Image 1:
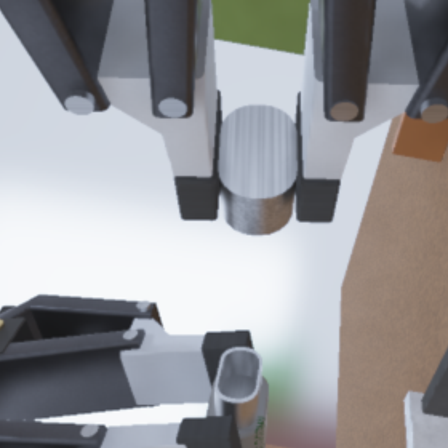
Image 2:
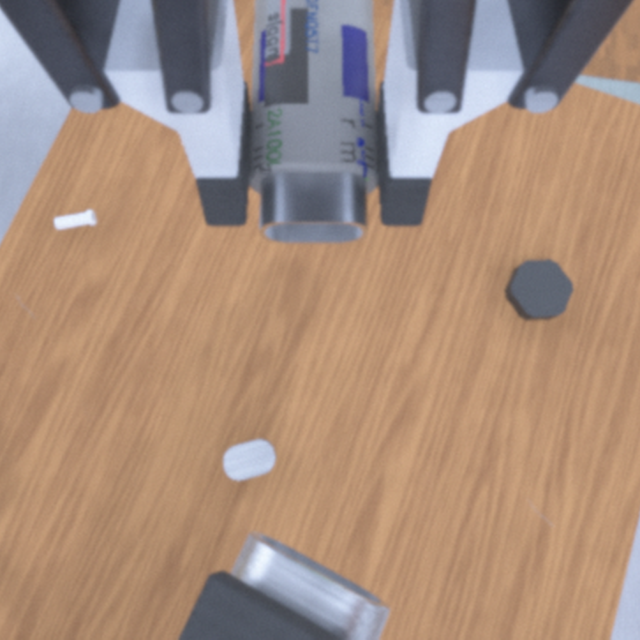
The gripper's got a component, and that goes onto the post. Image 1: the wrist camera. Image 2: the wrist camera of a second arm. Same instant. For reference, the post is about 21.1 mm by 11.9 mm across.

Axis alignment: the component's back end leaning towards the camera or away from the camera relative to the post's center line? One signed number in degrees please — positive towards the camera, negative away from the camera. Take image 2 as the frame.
-1
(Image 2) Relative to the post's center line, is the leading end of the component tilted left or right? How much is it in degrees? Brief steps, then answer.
Leading end at [319, 567]
10 mm back along its center line: [292, 630]
If it were straight, that would be at [319, 637]
The difference has a component of 27.4 px left
At about 6.25 px/mm, that's 27.4 / 6.25 = 4.4 mm
Its back end leans asin(4.4 / 10) = 26° that way, so its leading end points right
Final answer: right, 26 degrees
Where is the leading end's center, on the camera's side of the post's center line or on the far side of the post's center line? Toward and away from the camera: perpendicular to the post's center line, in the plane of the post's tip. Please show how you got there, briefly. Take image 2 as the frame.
Image 2: leading end at [319, 567], post at [313, 233]
Image 1: leading end at [257, 189], post at [239, 373]
Let g be the gap along the axis, d the offset away from image 2's camera, and s the offset to the right in image 2
s ≈ 0.9 mm
In image 2 it looks 55.2 mm out along the axis: 0.93 g + 0.36 d = 55.2
In image 1 it looks 2.9 mm across the axis (right is positive): 0.99 d + 0.11 s = 2.9
Solving: g = 58.3 mm, d = 2.8 mm
Final answer: far side
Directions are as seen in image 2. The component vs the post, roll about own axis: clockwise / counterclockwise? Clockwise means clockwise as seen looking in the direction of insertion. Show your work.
Across its leading end, its midline runs from [251, 530] to [391, 608]
Matched to the post, that would run from [250, 530] to [390, 606]
So it's rolled about 6° counterclockwise
Final answer: counterclockwise
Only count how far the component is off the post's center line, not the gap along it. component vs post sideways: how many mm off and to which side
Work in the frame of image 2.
0.9 mm, right
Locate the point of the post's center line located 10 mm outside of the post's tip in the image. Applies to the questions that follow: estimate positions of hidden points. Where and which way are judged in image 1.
[240, 346]
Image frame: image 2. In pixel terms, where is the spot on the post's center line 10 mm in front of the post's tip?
[313, 283]
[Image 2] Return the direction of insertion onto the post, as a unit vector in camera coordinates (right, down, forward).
[0.00, -0.93, 0.38]
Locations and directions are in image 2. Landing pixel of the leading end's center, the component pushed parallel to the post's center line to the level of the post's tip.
[318, 238]
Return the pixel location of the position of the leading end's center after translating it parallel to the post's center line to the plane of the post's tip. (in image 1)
[249, 372]
